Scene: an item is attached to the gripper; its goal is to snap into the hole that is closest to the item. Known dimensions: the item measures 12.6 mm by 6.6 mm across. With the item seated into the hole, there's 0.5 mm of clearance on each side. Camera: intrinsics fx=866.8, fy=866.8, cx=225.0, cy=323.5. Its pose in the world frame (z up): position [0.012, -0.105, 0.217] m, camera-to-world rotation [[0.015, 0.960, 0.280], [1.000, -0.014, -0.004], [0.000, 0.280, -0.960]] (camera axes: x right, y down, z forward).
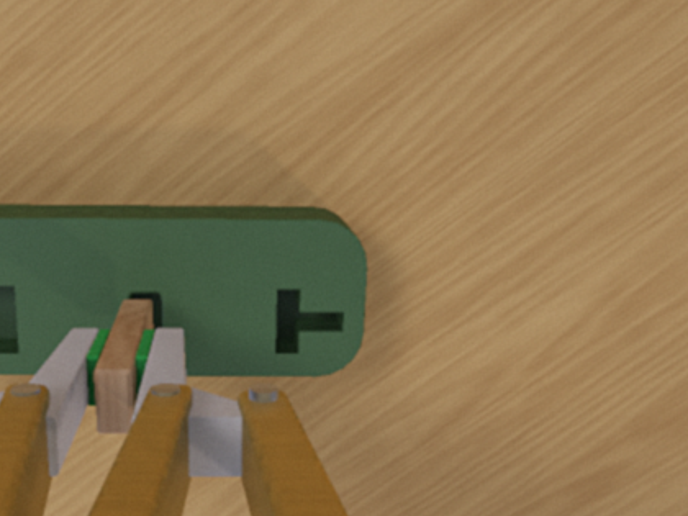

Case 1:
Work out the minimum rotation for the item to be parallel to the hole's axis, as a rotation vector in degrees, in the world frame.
[0, -2, 0]

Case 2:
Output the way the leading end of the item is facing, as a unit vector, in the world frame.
[-0.03, 0.00, -1.00]

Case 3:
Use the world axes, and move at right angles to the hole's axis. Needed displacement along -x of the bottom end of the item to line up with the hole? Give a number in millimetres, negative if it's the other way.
-1.0

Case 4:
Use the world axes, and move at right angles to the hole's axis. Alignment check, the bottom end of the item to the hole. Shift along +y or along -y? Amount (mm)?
+y, 1.0 mm

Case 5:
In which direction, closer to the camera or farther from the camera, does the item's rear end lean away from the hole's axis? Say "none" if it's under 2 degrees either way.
none

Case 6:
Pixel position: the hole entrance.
(145, 320)

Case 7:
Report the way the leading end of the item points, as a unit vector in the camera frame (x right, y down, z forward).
[0.00, -0.31, 0.95]

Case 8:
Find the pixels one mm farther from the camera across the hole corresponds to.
4.1

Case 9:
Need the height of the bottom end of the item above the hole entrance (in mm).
7.0 mm

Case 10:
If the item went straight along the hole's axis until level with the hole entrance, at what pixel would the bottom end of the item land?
(141, 317)
